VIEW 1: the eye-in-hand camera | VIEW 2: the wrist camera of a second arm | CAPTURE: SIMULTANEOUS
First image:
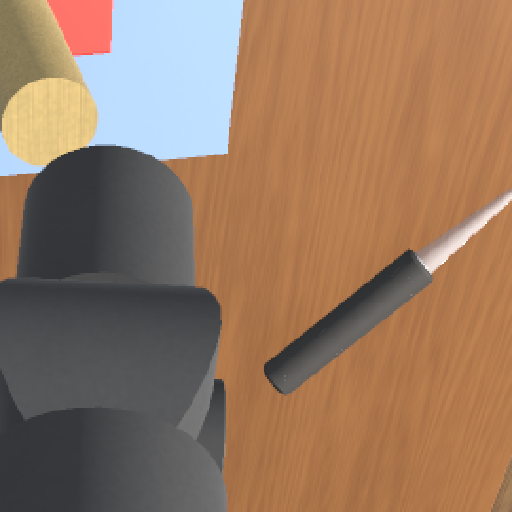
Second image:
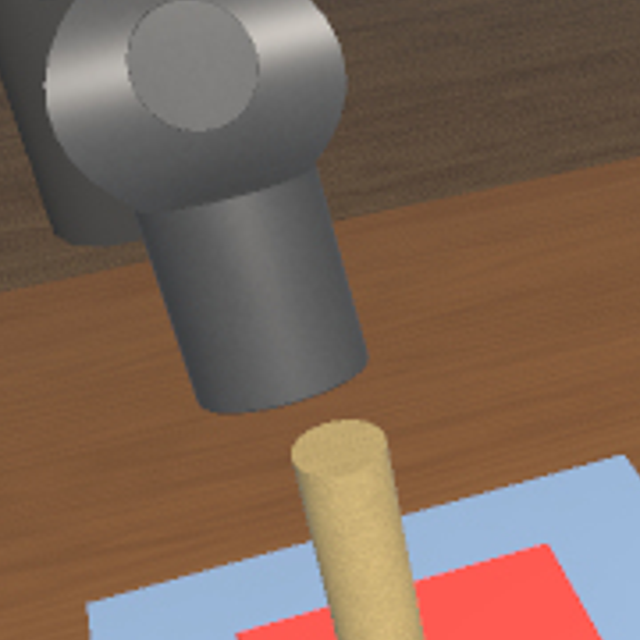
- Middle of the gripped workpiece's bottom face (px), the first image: (108, 217)
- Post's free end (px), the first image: (50, 123)
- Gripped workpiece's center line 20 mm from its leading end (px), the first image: (104, 321)
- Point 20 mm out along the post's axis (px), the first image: (86, 209)
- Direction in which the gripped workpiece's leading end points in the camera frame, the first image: [-0.01, -0.77, 0.64]
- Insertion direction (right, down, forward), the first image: [-0.28, -0.73, 0.63]
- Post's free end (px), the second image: (338, 447)
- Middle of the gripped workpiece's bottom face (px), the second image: (284, 380)
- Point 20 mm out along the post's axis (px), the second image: (310, 318)
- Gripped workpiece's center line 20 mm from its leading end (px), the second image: (236, 223)
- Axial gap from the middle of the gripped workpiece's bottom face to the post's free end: 15 mm
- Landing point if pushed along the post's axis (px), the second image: (307, 474)
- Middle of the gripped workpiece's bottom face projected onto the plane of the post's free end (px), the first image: (81, 154)

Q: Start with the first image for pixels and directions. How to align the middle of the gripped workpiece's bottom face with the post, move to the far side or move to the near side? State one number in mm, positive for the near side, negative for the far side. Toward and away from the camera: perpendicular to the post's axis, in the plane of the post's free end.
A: 6

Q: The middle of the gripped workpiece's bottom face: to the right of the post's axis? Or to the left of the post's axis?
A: Right

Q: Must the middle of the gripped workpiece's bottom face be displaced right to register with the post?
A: No

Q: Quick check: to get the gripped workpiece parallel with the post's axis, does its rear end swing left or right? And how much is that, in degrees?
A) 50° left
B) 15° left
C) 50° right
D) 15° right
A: D

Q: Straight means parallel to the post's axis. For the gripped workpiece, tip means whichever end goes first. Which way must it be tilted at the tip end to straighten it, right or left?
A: left
